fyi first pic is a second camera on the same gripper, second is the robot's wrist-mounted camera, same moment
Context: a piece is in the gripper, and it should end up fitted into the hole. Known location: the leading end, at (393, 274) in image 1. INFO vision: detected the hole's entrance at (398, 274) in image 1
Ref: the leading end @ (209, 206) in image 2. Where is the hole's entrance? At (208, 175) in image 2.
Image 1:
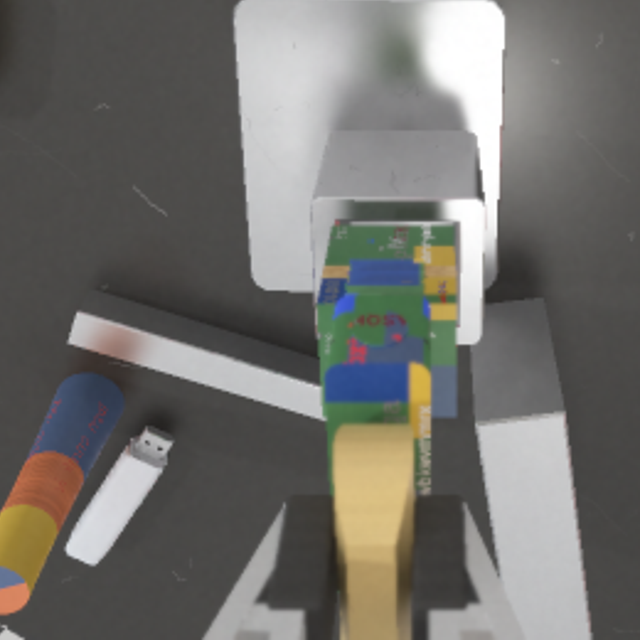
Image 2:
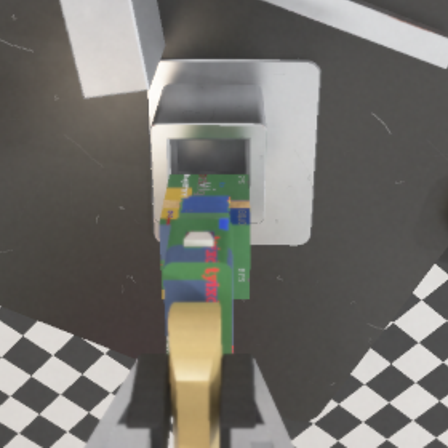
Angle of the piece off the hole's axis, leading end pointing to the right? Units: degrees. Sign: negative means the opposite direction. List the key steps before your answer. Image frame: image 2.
Leading end at (209, 206)
50 mm back along its center line: (199, 335)
If it were straight, that would be at (200, 335)
The difference has a component of 0.7 px to the left
At about 4.59 px/mm, that's 0.7 / 4.59 = 0.2 mm
Its back end leans asin(0.2 / 50) = 0° that way
=> 0
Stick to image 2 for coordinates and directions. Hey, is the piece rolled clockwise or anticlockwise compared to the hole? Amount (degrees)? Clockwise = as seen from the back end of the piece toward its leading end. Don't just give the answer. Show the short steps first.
Across its leading end, its midline runs from (173, 206) to (246, 206)
Matched to the hole, that would run from (173, 206) to (246, 206)
So it's rolled about 0°
=> 0°
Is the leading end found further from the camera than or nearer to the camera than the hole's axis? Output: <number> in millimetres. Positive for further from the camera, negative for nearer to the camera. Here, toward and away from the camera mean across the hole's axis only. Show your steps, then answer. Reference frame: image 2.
Image 2: leading end at (209, 206), hole at (208, 175)
Image 1: leading end at (393, 274), hole at (398, 274)
Let g be the gap along the axis, d the offset away from image 2's camera, and s the offset to the right in image 2
s ≈ 1.0 mm
In image 2 it looks 8.9 mm out along the axis: 0.51 g + 0.86 d = 8.9
In image 1 it looks 0.0 mm out along the axis: 0.55 g - 0.83 d - 0.01 s = 0.0
Solving: g = 8.3 mm, d = 5.5 mm
=> +5.5
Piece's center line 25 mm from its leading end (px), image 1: (388, 359)
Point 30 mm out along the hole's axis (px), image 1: (392, 373)
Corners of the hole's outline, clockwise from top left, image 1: (339, 223), (456, 224), (455, 322), (342, 322)
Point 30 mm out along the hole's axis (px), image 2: (203, 235)
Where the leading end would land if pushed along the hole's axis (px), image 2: (210, 191)
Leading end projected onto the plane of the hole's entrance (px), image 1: (395, 251)
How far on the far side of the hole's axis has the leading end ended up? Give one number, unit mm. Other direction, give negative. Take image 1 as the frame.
-5.5
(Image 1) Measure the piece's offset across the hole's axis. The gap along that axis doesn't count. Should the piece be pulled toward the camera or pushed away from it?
pushed
